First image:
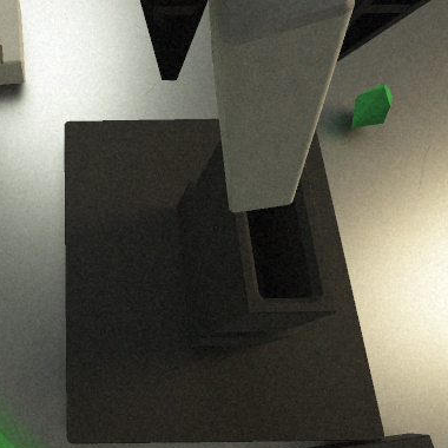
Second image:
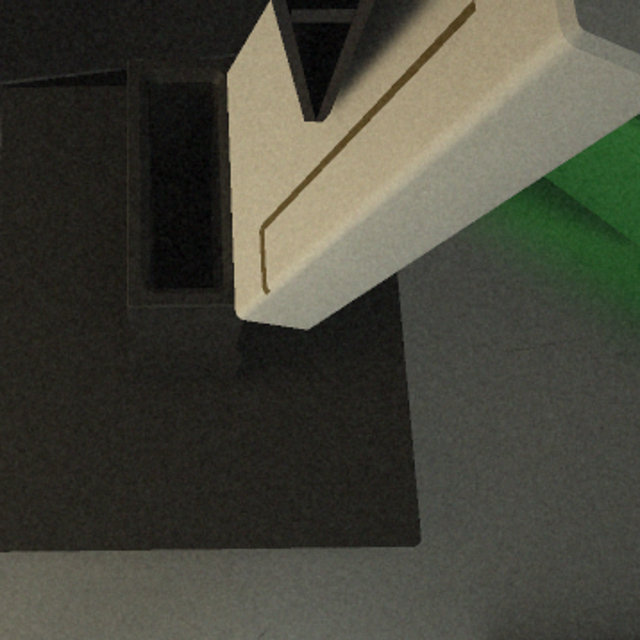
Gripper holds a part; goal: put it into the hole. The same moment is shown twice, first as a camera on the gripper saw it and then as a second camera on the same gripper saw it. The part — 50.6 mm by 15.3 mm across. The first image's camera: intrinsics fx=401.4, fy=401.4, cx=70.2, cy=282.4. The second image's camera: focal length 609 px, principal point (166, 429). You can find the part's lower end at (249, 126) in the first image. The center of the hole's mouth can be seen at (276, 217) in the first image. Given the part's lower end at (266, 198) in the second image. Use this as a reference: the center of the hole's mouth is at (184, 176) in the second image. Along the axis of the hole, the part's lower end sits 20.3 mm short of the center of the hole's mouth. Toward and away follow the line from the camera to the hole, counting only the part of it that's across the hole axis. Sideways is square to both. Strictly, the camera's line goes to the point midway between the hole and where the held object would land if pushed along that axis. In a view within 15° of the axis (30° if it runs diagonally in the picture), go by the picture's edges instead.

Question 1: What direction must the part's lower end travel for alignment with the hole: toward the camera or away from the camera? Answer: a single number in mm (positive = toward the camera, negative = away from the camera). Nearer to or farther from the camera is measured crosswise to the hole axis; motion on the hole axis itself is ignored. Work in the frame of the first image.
+4.2
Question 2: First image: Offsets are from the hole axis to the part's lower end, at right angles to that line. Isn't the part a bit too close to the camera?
No
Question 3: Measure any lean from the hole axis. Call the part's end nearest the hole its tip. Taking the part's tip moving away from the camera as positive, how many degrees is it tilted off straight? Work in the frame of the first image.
16°
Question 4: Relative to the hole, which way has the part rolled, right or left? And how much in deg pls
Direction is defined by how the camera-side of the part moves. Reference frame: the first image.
Left, 1°
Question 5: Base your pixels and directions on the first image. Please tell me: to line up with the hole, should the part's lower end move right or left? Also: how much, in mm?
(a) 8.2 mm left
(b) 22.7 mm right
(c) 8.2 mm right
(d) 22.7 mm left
b
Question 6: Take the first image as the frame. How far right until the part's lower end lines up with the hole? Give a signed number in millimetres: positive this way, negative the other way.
+22.7
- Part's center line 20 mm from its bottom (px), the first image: (252, 76)
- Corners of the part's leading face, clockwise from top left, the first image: (215, 60), (265, 46), (289, 202), (232, 211)
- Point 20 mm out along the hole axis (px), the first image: (312, 183)
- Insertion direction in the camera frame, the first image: [0.01, 0.29, 0.96]
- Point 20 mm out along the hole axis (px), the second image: (187, 113)
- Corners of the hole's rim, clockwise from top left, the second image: (148, 76), (217, 75), (224, 283), (149, 285)
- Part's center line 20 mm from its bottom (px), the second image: (331, 125)
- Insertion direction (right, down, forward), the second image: [0.01, 0.19, 0.98]
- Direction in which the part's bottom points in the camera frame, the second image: [-0.35, 0.22, 0.91]
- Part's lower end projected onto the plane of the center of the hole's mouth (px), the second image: (252, 251)
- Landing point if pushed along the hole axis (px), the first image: (223, 167)
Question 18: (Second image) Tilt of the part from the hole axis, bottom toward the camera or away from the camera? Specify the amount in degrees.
Toward, 6°
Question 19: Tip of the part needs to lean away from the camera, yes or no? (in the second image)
Yes
